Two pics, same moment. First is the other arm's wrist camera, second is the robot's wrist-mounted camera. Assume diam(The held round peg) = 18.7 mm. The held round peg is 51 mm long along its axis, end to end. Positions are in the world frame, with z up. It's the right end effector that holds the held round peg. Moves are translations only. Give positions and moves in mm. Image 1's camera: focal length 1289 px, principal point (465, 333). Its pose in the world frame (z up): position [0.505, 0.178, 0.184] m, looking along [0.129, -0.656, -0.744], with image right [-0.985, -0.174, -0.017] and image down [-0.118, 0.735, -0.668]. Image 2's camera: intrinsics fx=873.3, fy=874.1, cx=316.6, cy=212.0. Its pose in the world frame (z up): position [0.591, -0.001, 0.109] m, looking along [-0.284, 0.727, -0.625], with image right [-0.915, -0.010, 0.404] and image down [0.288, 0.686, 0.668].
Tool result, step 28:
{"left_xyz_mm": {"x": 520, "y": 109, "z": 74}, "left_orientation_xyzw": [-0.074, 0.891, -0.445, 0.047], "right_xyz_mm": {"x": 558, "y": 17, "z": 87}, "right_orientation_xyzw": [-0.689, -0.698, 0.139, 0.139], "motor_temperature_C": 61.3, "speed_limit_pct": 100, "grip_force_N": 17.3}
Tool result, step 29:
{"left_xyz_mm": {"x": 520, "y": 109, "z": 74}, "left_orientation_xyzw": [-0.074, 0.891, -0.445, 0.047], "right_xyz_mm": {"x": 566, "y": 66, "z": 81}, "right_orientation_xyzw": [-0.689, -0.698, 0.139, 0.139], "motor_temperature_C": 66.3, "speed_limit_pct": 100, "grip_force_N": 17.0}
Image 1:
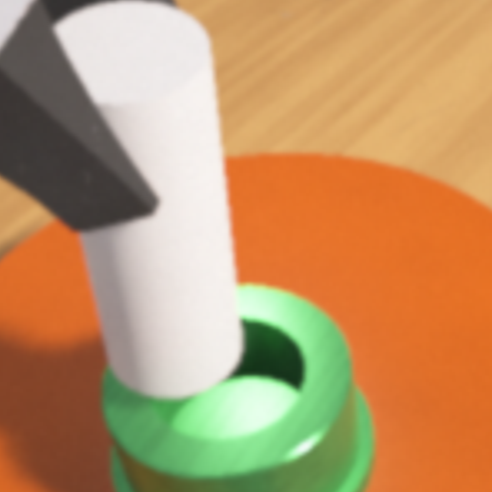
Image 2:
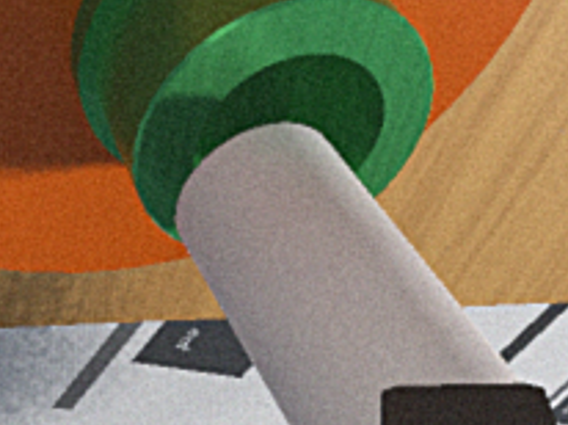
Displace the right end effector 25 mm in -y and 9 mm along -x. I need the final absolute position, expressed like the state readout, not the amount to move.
{"x": 557, "y": 41, "z": 81}
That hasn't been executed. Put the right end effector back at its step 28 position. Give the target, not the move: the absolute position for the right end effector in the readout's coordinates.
{"x": 558, "y": 17, "z": 87}
